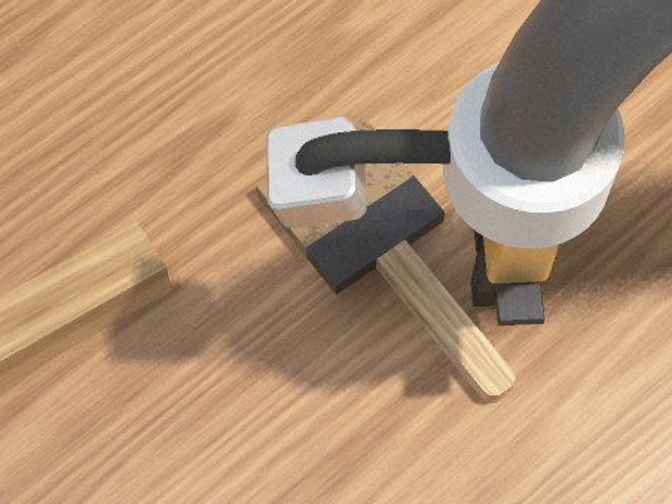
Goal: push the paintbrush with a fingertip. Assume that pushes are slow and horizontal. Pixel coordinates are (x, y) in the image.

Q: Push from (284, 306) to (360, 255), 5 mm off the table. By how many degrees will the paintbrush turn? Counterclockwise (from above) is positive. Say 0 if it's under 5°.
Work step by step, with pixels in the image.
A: In the image, it goes mostly right.
The center of mass is at (379, 239).
The push's line passes through the center of mass.
Pushing right, through the center of mass, slides it with almost no turn.
Answer: 0
